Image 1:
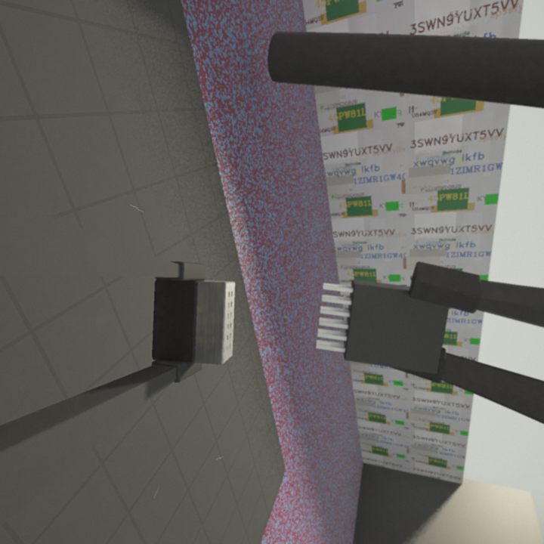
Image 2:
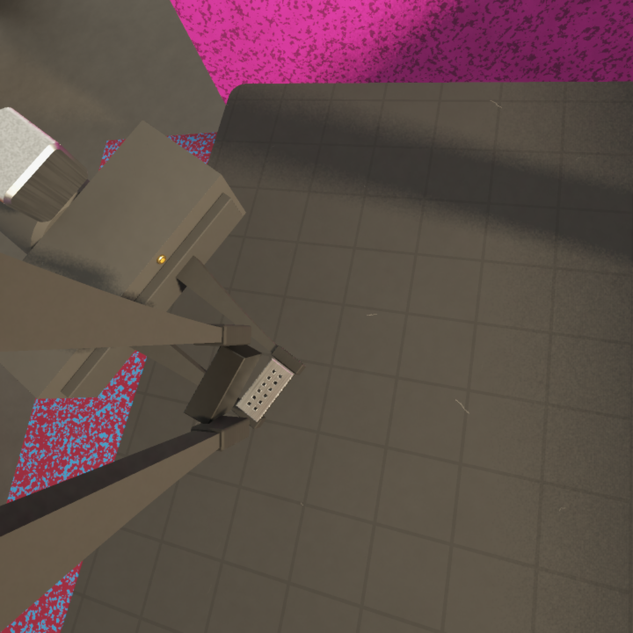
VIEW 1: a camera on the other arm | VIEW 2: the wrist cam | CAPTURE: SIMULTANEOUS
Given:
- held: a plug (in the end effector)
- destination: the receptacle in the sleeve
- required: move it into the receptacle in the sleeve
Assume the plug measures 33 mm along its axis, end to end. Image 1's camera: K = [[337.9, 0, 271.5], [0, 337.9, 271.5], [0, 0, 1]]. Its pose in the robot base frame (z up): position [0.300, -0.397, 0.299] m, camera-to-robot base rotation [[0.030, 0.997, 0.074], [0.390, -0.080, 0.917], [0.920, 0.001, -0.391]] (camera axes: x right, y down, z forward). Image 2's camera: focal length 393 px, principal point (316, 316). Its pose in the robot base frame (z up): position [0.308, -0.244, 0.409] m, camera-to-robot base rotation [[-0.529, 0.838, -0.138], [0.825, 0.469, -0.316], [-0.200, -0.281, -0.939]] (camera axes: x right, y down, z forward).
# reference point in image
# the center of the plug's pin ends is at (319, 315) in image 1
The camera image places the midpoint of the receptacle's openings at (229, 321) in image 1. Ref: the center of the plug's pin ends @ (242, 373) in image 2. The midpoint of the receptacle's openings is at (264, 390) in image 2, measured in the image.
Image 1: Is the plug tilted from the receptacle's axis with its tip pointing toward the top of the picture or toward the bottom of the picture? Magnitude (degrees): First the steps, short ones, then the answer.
Tip at (319, 315)
30 mm back along its center line: (427, 329)
If it were straight, that would be at (428, 320)
The difference has a component of 8.8 px toward the bottom of the picture
At about 3.61 px/mm, that's 8.8 / 3.61 = 2.4 mm
Its back end leans asin(2.4 / 30) = 5° that way, so its tip points toward the top of the picture
Final answer: 5° up
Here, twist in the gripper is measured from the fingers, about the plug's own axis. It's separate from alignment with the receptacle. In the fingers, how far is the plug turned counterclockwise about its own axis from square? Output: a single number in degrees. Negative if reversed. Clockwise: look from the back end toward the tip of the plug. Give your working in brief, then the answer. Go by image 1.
Across its tip, its midline runs from (316, 345) to (323, 284)
Square in the fingers, that would run from (316, 337) to (323, 290)
So it's rolled about 28° clockwise
Final answer: -28
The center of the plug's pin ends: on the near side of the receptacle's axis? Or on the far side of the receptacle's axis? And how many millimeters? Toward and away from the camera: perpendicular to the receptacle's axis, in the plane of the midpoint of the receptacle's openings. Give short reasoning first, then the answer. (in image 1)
Tip at (319, 315), receptacle at (229, 321)
Gap along the axis ≈ 29.2 mm
Pushed straight in, it lands at (222, 310)
Its miss has a component of 7.3 px to the near side
Scale that way ≈ 0.84 px/mm
Offset = 7.3 / 0.84 = 8.7 mm
Final answer: 8.7 mm to the near side
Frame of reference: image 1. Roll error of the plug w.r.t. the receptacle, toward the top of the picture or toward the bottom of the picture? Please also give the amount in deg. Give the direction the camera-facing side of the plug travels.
8° down
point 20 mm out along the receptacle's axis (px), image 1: (290, 324)
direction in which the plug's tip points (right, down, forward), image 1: [-0.98, -0.11, 0.14]
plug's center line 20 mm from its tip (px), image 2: (227, 379)
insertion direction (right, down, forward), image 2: [0.01, 0.11, 0.99]
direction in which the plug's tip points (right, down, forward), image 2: [0.06, 0.04, 1.00]
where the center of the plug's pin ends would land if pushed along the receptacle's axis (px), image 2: (255, 370)
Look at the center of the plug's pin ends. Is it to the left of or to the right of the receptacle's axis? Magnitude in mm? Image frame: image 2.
3.9 mm left
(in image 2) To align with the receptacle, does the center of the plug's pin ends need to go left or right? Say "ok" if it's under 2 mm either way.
right
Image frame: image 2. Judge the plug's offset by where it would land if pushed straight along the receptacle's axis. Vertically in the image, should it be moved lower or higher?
Lower
